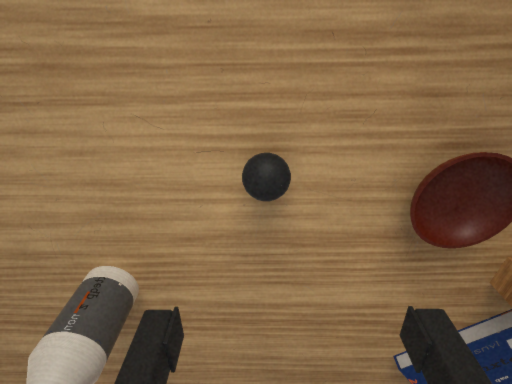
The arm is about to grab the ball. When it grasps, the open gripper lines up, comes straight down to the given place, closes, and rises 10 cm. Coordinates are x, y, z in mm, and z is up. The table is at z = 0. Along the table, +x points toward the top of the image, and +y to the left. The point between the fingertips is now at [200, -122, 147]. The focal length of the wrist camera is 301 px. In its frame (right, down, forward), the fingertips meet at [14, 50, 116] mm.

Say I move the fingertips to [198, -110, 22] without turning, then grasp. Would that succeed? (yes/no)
yes

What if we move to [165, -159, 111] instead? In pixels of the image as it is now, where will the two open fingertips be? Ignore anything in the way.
[271, 309] and [428, 308]

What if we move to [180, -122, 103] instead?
[204, 277] and [360, 276]
